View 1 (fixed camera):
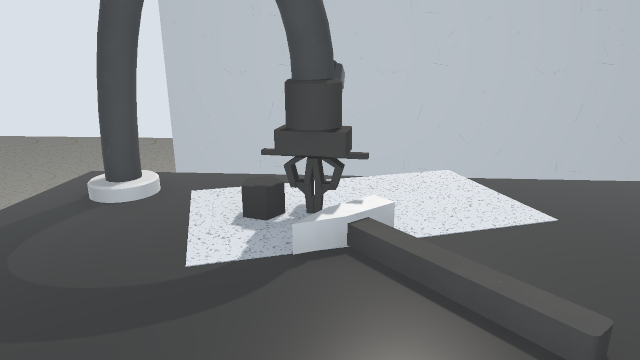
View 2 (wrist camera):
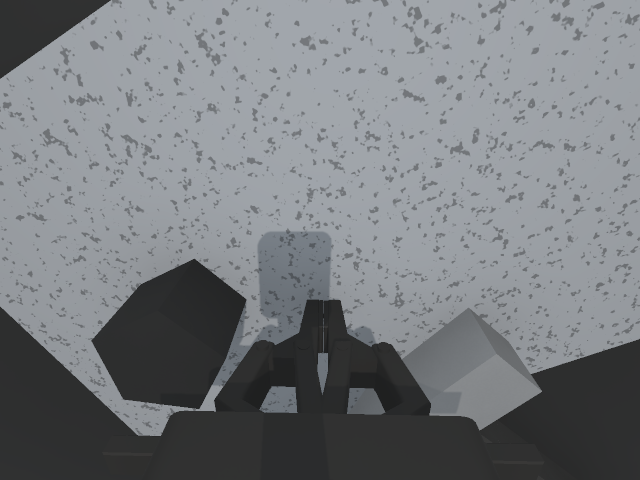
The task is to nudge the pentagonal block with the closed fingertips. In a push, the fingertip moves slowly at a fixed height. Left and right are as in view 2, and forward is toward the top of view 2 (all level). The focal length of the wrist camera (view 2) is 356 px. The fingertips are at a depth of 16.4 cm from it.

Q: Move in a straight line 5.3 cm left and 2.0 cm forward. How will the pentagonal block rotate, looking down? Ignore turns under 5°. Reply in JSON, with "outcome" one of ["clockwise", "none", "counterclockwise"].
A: {"outcome": "counterclockwise"}

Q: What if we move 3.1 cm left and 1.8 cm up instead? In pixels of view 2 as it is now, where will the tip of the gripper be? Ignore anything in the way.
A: [249, 338]

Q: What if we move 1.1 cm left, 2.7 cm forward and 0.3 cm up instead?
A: [298, 264]
